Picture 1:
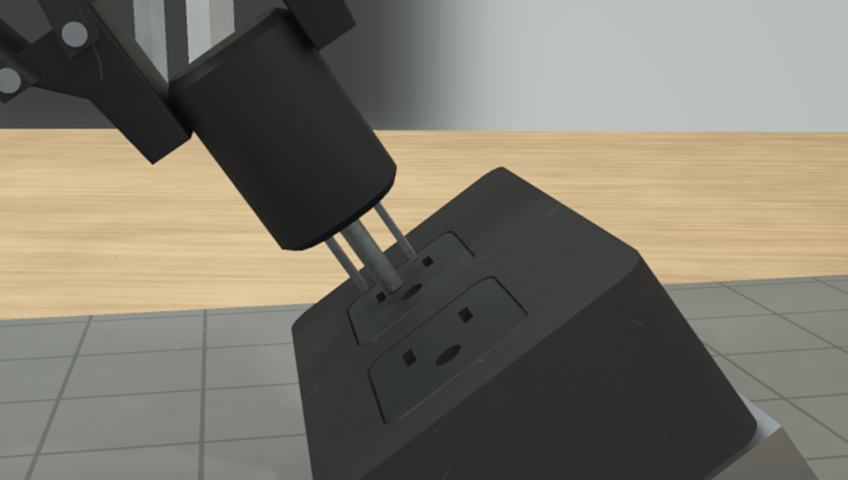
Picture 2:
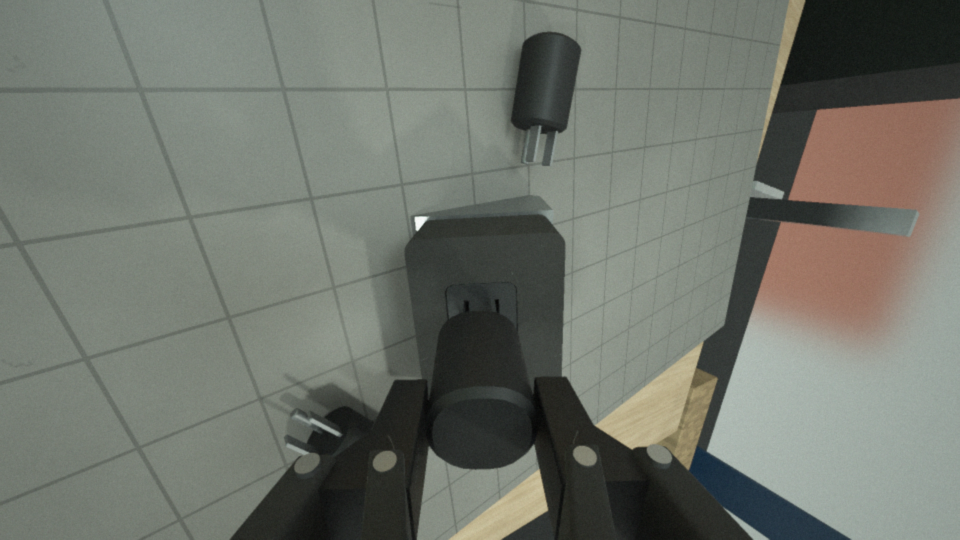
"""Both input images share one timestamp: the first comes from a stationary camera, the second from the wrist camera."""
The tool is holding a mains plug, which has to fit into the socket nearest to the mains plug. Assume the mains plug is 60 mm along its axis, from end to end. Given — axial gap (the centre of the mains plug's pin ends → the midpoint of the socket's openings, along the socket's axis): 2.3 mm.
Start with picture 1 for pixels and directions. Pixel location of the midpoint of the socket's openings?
[407, 285]
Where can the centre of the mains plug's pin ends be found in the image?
[392, 280]
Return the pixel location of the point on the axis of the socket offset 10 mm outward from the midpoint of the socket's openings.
[379, 249]
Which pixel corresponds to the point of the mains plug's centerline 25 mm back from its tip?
[325, 187]
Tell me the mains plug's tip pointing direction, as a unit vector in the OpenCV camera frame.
[0.54, 0.78, 0.30]
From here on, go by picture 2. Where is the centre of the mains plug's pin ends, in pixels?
[477, 316]
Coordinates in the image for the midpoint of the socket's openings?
[482, 318]
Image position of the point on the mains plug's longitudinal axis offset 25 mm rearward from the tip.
[478, 352]
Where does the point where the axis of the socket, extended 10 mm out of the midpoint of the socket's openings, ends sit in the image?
[482, 330]
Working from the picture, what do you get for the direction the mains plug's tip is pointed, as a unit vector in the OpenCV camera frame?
[-0.03, -0.39, 0.92]
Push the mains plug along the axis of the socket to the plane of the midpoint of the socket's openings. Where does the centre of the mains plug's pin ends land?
[477, 314]
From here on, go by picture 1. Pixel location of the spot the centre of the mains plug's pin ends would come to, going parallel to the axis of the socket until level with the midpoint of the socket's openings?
[398, 288]
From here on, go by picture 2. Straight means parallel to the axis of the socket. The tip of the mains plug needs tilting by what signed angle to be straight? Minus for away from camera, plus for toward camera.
-2°
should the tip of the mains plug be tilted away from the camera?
yes
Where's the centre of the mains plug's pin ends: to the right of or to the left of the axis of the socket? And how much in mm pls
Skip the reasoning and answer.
2 mm left
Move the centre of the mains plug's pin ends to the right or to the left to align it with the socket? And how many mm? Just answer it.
2 mm right
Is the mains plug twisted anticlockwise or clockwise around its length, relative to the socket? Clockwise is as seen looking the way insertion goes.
Clockwise
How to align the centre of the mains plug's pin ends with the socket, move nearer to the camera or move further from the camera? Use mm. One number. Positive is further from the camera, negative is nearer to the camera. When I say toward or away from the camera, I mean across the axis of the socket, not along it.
2
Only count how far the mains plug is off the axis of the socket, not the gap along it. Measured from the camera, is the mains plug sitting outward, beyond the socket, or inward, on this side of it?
Inward
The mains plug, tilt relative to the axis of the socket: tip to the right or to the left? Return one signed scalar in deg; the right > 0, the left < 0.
-3
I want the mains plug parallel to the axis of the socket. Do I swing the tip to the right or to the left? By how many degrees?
3° right
